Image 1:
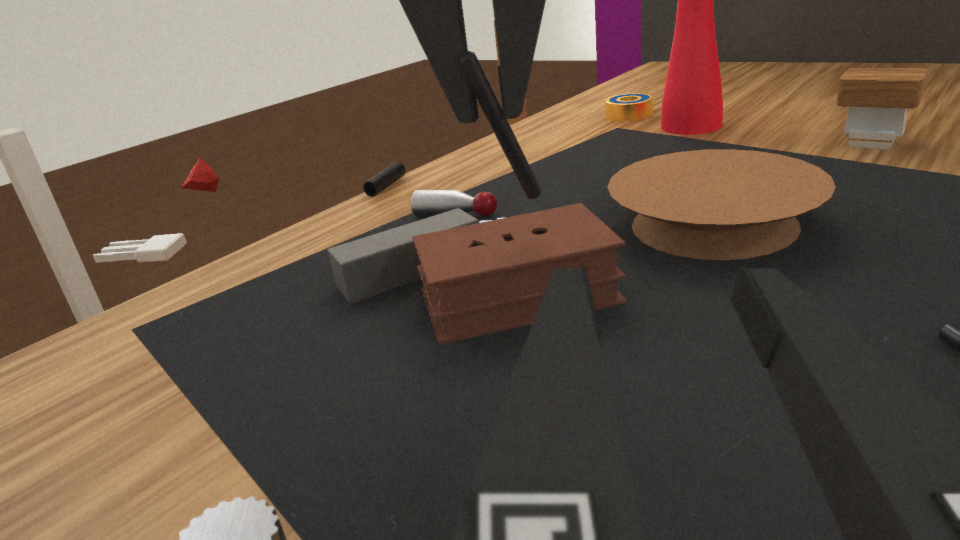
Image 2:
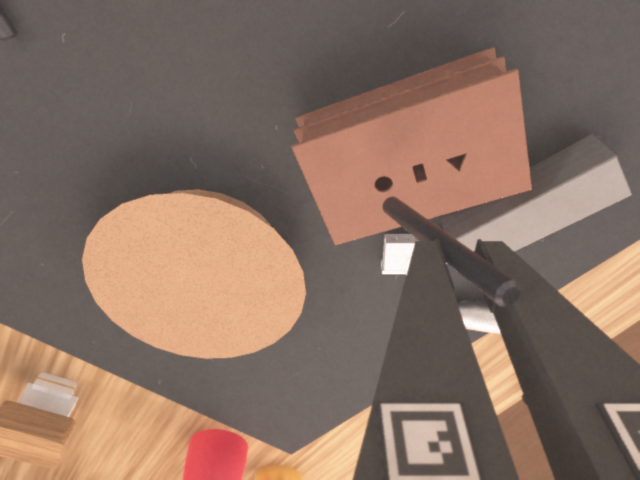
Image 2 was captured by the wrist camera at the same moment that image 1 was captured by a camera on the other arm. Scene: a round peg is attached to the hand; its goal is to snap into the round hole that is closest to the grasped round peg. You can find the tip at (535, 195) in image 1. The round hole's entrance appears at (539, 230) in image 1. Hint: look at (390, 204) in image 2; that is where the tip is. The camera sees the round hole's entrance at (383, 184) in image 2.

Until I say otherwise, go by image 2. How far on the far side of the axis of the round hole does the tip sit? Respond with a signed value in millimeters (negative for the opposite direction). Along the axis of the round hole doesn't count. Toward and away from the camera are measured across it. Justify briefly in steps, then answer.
Image 2: tip at (390, 204), round hole at (383, 184)
Image 1: tip at (535, 195), round hole at (539, 230)
Let g be the gap along the axis, d the offset away from image 2's camera, and s the offset to the right in image 2
s ≈ 1.0 mm
In image 2 it looks 7.9 mm out along the axis: 0.51 g + 0.86 d = 7.9
In image 1 it looks 15.8 mm out along the axis: 0.91 g + 0.4 d - 0.07 s = 15.8
Solving: g = 18.1 mm, d = -1.6 mm
Answer: -1.6
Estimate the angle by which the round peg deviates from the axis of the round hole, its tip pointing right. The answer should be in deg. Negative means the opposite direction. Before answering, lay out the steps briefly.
Tip at (390, 204)
50 mm back along its center line: (464, 260)
If it were straight, that would be at (408, 297)
The difference has a component of 61.8 px right
At about 3.58 px/mm, that's 61.8 / 3.58 = 17.3 mm
Its back end leans asin(17.3 / 50) = 20° that way, so its tip points left
Answer: -20
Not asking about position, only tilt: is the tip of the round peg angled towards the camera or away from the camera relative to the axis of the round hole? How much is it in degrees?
8 degrees away
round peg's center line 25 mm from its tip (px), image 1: (512, 150)
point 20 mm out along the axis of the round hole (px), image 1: (536, 190)
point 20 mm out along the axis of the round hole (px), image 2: (388, 211)
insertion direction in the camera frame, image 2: [0.02, -0.60, 0.80]
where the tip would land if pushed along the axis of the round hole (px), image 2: (385, 181)
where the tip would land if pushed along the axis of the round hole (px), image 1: (538, 232)
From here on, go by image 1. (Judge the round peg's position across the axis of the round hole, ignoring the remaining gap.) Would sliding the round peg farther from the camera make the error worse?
No
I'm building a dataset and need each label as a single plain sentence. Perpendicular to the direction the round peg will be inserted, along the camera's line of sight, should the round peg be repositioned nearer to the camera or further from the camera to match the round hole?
It should be repositioned further from the camera.
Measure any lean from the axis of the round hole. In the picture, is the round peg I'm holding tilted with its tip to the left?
No
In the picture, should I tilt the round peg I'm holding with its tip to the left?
Yes
